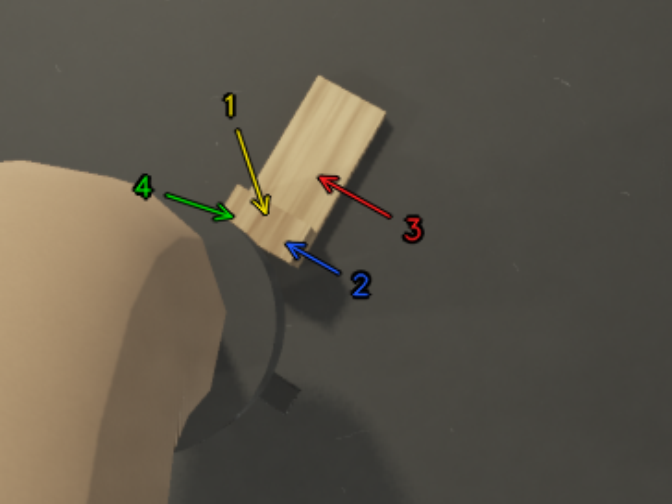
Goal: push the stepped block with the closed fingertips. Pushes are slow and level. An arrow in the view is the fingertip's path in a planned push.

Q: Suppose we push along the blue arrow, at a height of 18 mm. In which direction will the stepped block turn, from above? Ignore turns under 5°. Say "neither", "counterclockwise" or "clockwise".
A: clockwise
